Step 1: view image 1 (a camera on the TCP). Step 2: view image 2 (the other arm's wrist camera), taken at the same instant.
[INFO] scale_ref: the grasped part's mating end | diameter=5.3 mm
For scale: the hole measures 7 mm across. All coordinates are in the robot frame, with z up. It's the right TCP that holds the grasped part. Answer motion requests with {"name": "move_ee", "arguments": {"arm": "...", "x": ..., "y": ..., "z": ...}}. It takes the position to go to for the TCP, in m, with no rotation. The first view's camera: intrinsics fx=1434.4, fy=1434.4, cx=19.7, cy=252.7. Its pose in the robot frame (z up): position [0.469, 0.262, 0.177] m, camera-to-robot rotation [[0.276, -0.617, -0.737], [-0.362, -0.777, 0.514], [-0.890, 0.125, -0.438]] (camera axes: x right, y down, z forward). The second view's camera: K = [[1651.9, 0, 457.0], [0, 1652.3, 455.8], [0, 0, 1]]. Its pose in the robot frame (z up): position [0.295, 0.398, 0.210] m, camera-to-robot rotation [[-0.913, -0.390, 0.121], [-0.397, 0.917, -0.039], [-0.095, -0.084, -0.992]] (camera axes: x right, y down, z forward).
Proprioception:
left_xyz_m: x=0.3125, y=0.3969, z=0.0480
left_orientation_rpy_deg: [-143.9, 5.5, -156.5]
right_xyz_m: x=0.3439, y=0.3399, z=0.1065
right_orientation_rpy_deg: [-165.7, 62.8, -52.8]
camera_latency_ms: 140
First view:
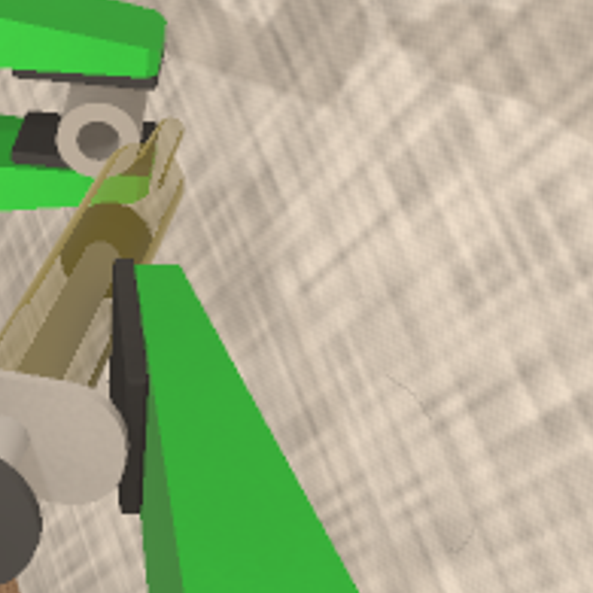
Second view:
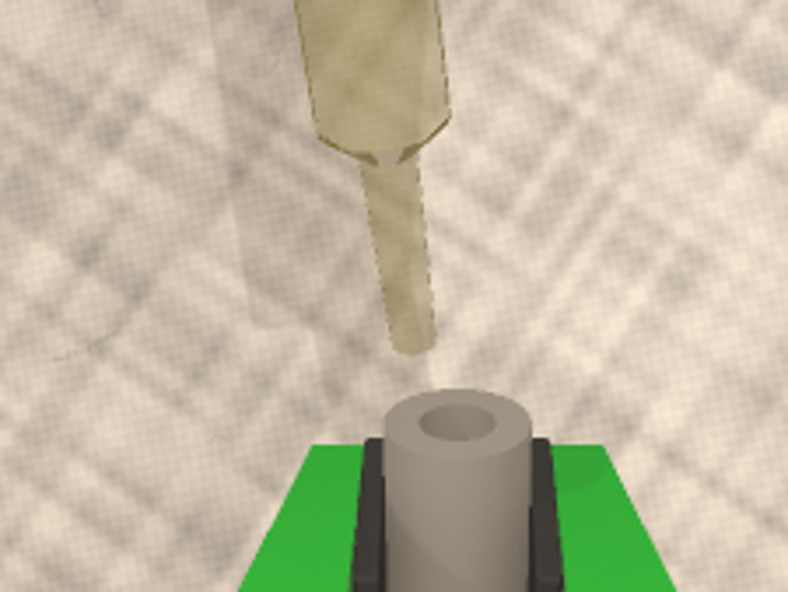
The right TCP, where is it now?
x=0.3439, y=0.3399, z=0.1065
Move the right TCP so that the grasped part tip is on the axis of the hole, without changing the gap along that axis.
{"name": "move_ee", "arguments": {"arm": "right", "x": 0.3367, "y": 0.3438, "z": 0.1155}}
